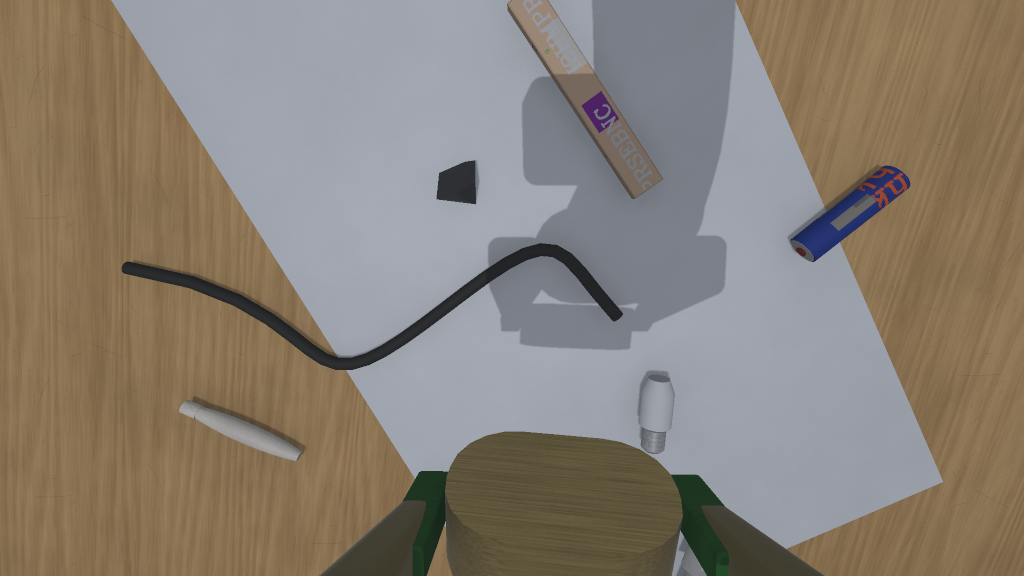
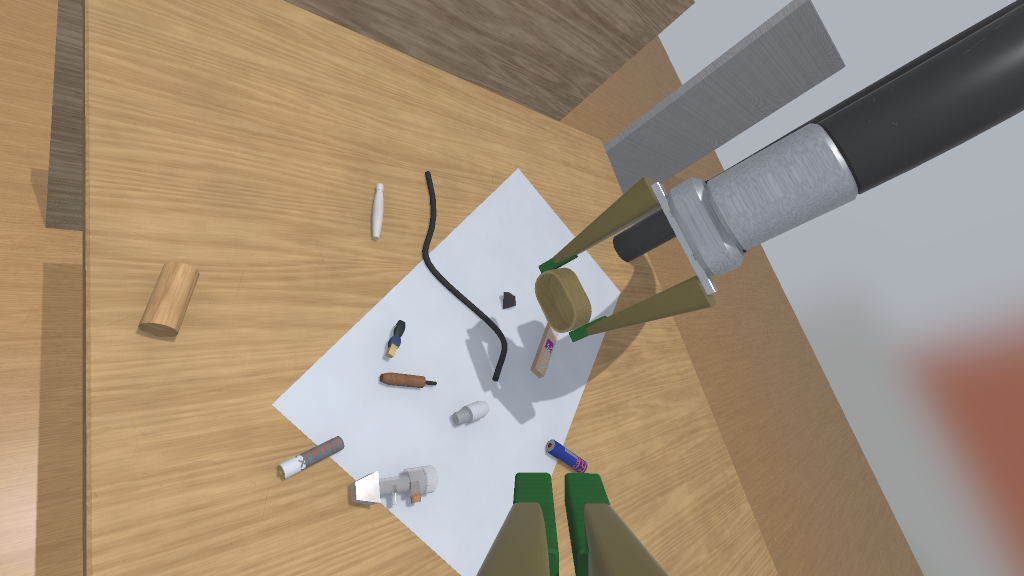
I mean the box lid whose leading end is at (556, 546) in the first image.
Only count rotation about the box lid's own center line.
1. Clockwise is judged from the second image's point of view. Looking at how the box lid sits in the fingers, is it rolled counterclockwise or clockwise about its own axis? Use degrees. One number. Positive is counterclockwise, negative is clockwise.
4
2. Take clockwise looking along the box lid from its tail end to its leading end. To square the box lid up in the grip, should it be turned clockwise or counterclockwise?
Counterclockwise
